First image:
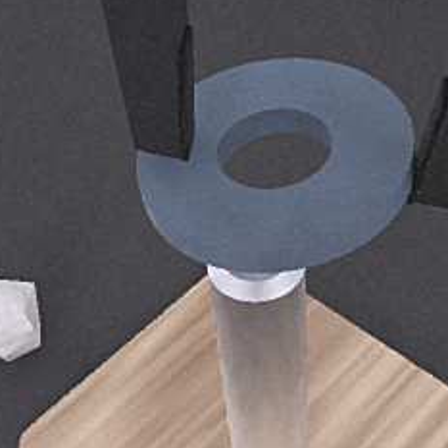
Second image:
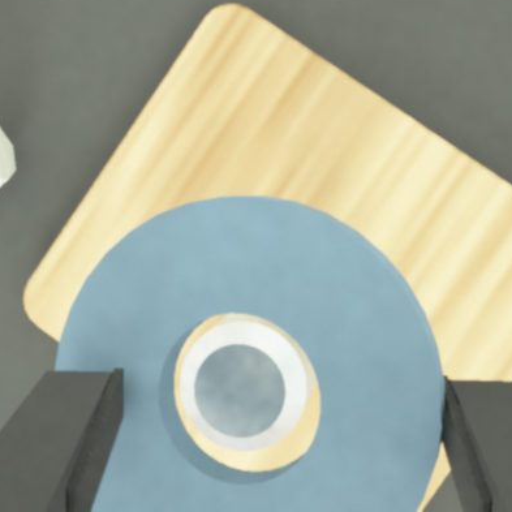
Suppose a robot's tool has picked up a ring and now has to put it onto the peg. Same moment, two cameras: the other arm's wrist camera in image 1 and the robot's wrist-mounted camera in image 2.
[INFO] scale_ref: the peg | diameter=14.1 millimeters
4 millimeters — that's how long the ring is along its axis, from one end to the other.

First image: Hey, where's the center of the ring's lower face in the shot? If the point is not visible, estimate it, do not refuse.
(279, 171)

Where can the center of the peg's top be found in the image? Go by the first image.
(255, 254)

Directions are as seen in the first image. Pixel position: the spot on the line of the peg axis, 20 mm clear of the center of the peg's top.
(247, 146)

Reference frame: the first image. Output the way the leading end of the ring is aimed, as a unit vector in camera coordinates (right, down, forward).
[0.08, 0.57, 0.82]

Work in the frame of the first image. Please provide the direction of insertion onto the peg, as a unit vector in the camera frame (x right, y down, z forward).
[-0.03, 0.56, 0.83]

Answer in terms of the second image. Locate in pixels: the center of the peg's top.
(239, 390)

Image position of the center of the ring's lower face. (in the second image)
(250, 388)

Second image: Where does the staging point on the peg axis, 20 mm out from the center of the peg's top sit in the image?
(198, 443)

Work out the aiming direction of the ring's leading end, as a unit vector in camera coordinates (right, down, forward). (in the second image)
[0.26, 0.04, 0.96]

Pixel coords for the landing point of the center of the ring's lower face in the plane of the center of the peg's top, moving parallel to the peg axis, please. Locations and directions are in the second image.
(270, 360)

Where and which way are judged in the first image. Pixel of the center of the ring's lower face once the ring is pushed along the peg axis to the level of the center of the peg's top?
(281, 238)

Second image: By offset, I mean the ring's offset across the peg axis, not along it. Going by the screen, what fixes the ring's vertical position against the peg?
Bring it lower

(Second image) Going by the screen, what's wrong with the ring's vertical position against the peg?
It's high

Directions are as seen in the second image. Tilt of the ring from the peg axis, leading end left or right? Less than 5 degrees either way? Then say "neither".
Right

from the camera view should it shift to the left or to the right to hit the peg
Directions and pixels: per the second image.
to the left

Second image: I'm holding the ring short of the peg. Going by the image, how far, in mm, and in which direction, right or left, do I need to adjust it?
3.4 mm, left
